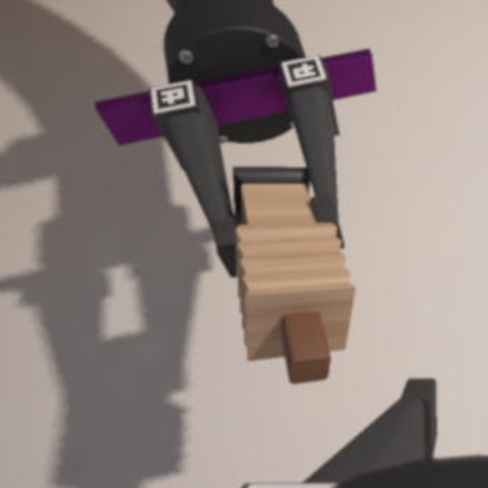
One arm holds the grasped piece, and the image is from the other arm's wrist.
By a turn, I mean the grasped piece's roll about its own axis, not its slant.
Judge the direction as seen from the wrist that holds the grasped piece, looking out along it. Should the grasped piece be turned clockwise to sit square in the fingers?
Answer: Yes

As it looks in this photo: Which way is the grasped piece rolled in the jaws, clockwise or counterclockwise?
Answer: Clockwise

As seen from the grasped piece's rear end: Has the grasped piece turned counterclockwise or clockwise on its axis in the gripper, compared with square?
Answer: Counterclockwise
